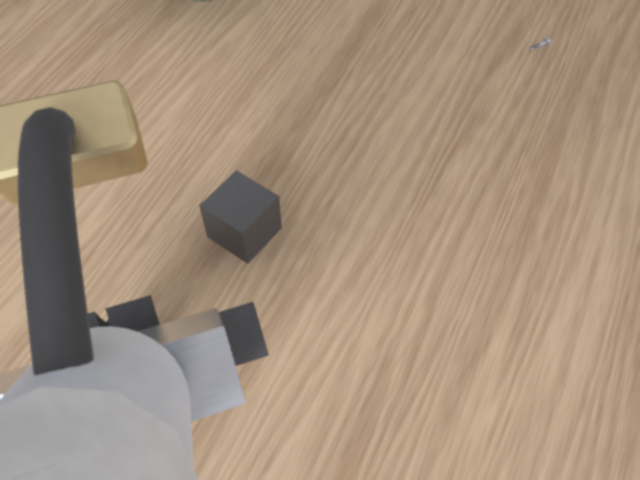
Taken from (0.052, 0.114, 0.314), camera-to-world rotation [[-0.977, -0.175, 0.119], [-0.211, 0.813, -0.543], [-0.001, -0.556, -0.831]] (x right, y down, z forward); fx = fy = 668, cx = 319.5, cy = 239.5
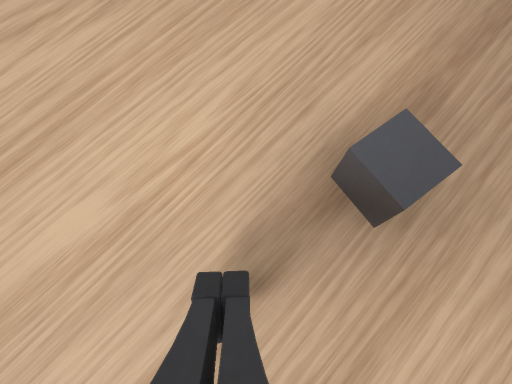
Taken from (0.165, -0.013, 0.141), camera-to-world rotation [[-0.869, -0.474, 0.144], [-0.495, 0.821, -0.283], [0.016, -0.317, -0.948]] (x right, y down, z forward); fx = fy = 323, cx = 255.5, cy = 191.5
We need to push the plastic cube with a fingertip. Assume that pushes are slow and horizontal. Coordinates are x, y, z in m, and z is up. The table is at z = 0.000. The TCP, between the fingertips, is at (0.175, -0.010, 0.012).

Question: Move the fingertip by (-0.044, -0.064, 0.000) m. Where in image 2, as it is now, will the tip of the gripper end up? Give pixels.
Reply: (394, 209)

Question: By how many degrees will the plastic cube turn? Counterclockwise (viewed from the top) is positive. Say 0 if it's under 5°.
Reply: 40
